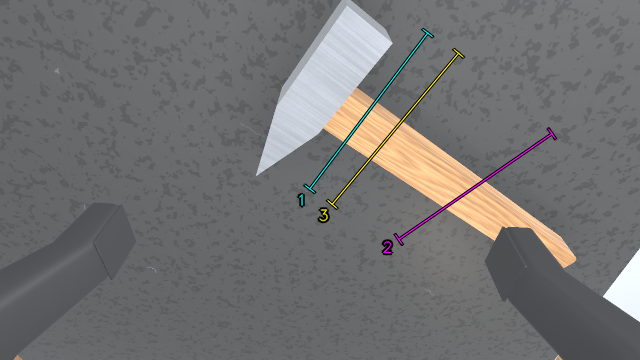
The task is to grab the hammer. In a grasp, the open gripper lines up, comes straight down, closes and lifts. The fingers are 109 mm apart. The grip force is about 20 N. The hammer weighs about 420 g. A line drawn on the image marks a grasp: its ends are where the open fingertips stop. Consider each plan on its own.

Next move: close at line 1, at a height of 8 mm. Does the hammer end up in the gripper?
Yes.

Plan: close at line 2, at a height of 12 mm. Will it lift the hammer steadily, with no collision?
No
